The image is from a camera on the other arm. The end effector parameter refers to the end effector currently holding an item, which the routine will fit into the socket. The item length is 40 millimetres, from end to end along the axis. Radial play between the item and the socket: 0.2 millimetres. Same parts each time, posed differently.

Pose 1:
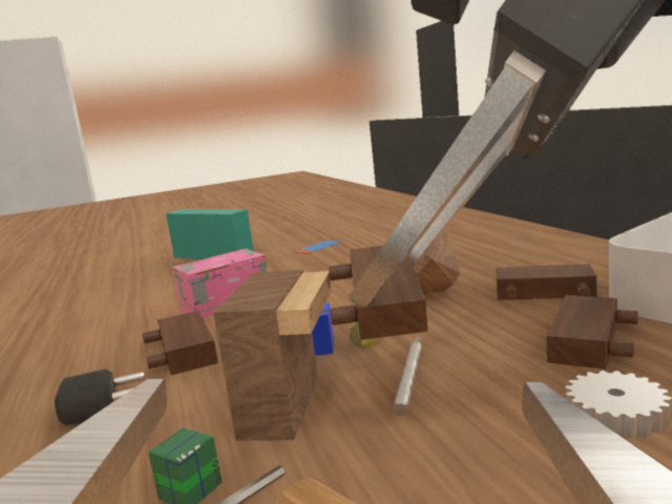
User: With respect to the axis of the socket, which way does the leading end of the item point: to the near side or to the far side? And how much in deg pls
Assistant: near side, 8.4°

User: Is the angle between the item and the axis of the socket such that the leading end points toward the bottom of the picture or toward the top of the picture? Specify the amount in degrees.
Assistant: down, 3.8°

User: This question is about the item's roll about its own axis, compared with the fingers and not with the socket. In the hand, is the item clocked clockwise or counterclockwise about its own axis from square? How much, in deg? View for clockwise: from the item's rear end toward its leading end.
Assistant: counterclockwise, 26.1°

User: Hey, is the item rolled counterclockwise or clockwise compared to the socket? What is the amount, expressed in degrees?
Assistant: counterclockwise, 8.4°

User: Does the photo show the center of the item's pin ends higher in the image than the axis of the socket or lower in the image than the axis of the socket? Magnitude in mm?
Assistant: higher, 2.5 mm

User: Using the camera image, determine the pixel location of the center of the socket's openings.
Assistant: (320, 299)

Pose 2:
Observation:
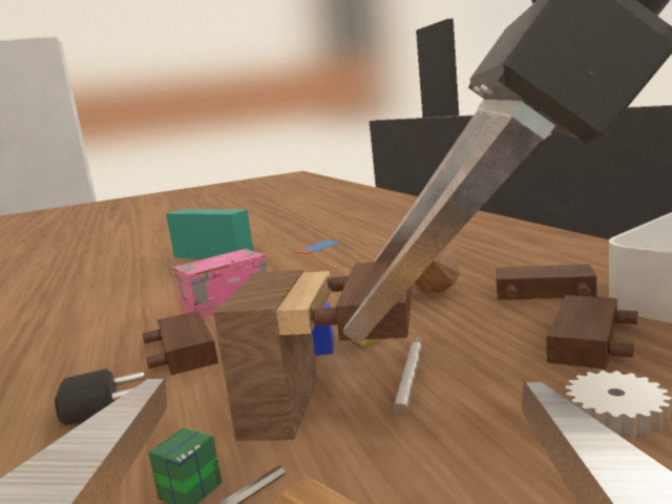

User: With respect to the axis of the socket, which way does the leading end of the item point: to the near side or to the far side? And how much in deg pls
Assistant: far side, 0.1°

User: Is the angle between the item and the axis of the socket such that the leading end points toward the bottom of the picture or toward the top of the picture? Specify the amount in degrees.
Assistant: 0.0°

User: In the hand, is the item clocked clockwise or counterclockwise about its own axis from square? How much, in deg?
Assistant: 0.0°

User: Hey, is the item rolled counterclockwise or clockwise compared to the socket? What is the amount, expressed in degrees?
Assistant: 0.0°

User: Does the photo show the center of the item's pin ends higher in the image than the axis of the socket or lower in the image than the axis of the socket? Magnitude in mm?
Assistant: lower, 0.1 mm

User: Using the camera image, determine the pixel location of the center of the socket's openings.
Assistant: (320, 299)

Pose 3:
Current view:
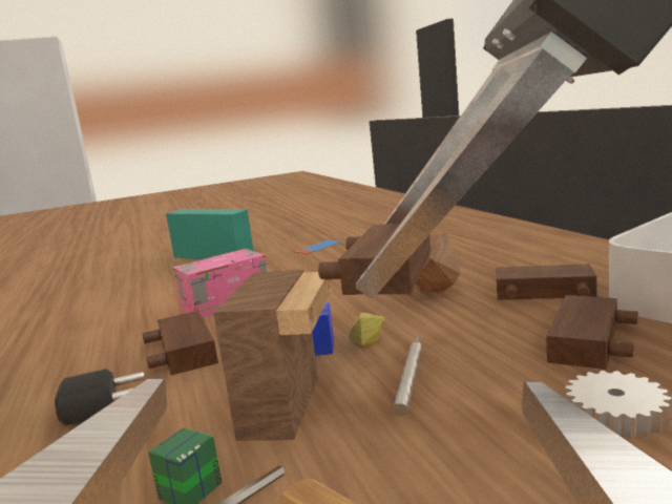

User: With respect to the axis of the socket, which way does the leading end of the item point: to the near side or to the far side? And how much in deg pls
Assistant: far side, 6.8°

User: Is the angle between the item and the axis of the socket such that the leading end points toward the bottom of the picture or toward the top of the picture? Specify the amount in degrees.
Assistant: up, 2.5°

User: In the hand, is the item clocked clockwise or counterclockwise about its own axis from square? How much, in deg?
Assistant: 0.0°

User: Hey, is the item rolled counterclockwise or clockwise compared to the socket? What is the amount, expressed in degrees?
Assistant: clockwise, 0.2°

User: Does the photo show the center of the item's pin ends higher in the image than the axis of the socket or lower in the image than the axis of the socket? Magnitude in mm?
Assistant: higher, 19.4 mm

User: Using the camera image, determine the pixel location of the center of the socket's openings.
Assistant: (320, 299)

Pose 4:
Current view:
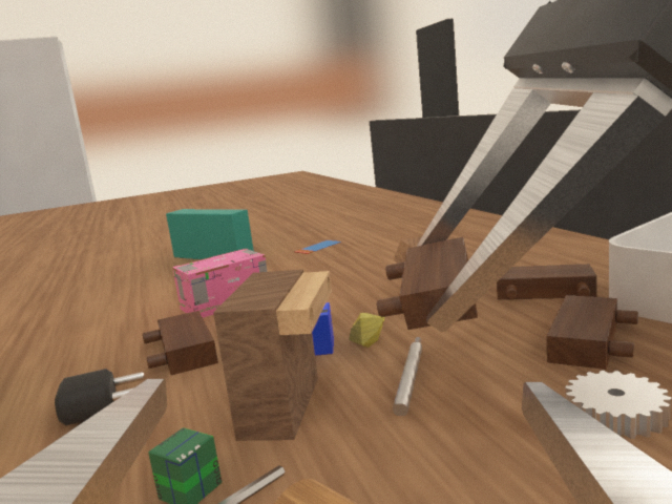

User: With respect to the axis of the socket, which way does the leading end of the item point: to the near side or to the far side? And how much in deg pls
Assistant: far side, 4.1°

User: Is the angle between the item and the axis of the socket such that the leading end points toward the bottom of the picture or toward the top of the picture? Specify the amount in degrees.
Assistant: down, 7.3°

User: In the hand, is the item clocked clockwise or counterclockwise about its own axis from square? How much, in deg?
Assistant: clockwise, 1.3°

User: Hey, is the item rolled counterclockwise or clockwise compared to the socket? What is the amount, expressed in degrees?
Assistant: counterclockwise, 2.8°

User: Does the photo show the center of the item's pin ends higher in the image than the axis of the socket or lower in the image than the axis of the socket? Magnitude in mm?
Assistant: higher, 2.8 mm

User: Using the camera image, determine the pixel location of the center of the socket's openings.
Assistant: (320, 299)

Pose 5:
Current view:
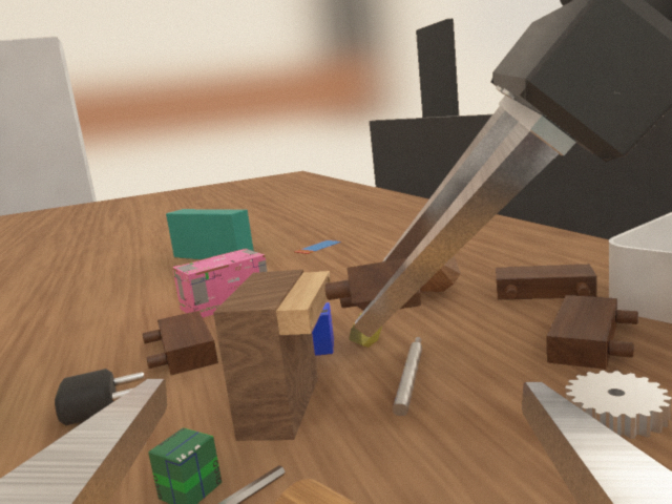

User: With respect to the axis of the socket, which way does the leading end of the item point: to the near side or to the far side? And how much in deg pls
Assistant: near side, 2.7°

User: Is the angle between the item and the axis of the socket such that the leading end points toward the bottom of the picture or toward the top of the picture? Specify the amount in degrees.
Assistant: down, 5.3°

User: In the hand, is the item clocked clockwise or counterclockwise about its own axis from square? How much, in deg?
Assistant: clockwise, 27.1°

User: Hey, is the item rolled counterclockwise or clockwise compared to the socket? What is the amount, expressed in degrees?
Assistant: clockwise, 24.7°

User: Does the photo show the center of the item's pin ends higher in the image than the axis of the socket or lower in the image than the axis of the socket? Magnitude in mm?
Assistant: higher, 0.8 mm

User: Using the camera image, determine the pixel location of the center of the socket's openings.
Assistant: (320, 299)
